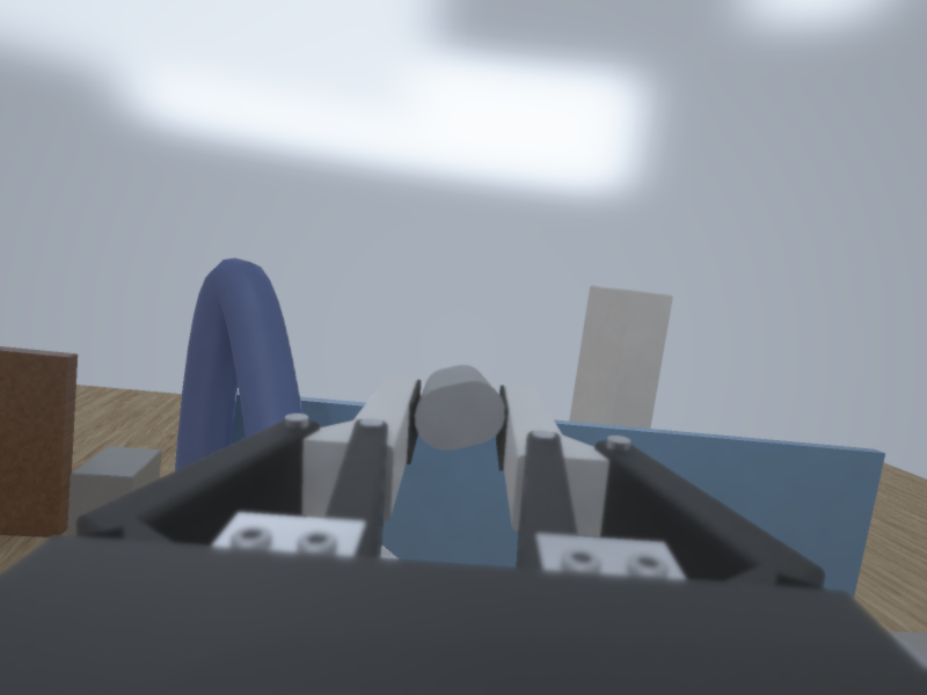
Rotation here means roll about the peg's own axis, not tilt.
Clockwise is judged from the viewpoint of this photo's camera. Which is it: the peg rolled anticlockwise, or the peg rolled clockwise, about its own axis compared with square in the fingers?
anticlockwise

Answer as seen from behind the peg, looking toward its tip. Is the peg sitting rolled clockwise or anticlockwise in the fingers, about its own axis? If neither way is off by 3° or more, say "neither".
anticlockwise

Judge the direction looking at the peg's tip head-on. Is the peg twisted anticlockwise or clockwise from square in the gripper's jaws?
clockwise

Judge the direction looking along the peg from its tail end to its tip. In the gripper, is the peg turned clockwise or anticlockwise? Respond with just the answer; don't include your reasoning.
anticlockwise
